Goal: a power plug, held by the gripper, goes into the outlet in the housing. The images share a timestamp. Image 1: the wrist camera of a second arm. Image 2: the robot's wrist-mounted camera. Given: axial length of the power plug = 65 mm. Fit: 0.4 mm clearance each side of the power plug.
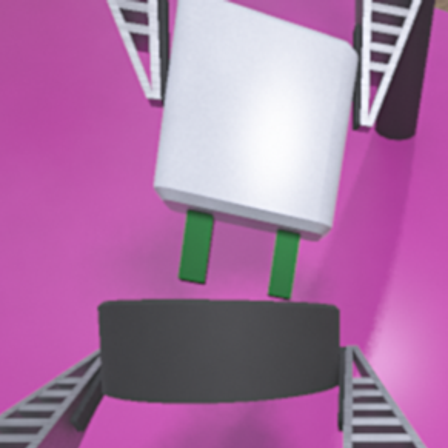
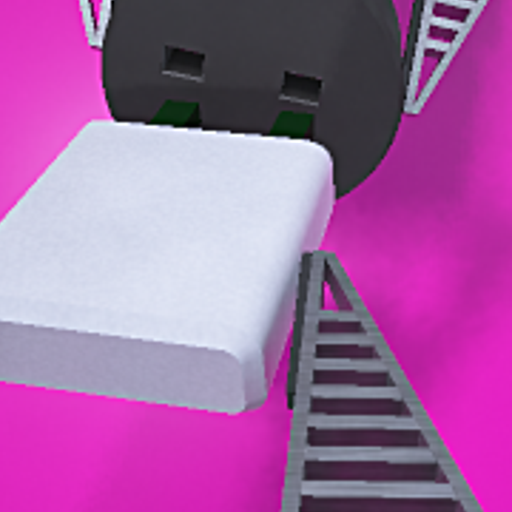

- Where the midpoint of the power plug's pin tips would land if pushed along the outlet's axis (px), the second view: [243, 105]
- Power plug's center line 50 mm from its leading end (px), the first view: [264, 95]

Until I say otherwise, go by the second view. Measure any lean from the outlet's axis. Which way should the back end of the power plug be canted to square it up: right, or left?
It should be canted right.

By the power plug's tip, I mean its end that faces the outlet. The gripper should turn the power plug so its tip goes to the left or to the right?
So the tip goes to the left.

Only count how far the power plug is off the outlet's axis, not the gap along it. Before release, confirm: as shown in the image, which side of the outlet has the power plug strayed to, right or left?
Right

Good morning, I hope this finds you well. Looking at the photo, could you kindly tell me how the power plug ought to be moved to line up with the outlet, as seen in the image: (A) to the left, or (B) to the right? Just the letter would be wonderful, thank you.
A
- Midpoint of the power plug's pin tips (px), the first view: [236, 290]

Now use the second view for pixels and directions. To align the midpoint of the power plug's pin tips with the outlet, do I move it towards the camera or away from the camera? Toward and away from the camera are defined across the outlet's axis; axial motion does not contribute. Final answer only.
Towards

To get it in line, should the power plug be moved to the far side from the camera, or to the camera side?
To the camera side, 5.9 mm.

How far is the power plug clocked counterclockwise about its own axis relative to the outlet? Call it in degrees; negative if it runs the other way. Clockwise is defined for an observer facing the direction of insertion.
+12

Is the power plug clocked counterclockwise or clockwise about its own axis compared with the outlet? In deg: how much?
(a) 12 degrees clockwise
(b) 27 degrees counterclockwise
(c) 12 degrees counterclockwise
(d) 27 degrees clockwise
c
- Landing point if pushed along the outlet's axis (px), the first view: [236, 305]
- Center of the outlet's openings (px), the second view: [243, 76]

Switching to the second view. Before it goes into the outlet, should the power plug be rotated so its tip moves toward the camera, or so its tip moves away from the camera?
It should be rotated so its tip moves away from the camera.

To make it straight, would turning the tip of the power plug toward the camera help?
No
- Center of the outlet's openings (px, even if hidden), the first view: [233, 304]
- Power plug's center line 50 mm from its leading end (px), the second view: [139, 286]
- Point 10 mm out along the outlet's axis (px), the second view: [236, 101]
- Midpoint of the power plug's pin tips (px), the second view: [241, 115]
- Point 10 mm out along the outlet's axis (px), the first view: [232, 262]
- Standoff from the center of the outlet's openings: 3.7 mm

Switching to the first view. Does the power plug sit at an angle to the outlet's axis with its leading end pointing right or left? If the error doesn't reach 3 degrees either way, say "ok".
Left

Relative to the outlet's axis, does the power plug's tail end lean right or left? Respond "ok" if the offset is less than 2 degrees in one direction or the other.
Right
